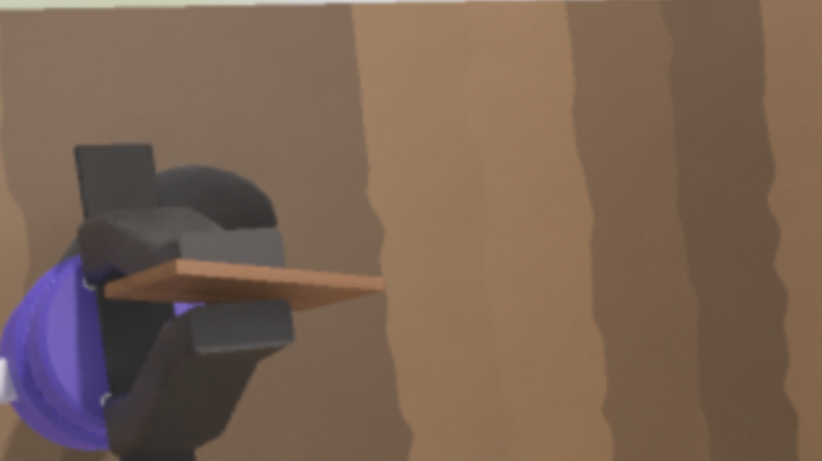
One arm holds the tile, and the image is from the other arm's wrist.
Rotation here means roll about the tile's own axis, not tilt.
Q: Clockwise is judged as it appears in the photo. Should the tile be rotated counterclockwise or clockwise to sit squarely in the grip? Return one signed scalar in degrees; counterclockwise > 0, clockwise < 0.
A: 7
